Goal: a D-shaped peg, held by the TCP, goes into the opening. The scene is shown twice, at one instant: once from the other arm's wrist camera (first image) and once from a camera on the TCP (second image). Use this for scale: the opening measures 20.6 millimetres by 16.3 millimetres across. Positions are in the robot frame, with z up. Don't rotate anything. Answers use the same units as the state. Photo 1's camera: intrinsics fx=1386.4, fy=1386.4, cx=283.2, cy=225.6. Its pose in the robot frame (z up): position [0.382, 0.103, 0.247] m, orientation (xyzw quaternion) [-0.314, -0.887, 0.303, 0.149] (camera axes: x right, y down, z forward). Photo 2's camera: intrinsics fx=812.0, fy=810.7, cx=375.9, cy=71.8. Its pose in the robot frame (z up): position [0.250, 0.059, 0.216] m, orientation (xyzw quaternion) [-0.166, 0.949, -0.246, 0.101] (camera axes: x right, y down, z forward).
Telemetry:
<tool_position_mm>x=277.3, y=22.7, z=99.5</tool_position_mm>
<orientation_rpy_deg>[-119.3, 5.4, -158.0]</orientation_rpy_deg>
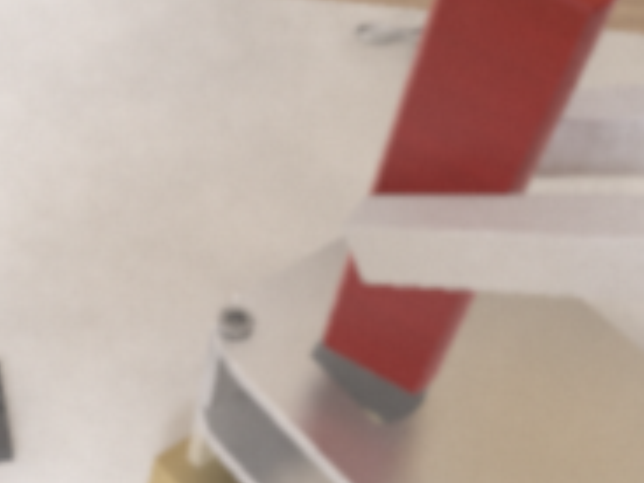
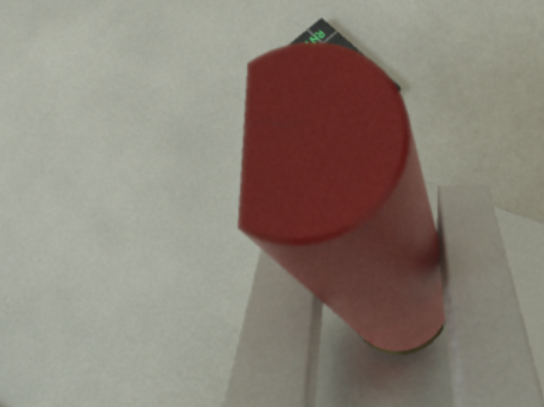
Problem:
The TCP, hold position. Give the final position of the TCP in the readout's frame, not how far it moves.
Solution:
x=277.3, y=22.7, z=99.5
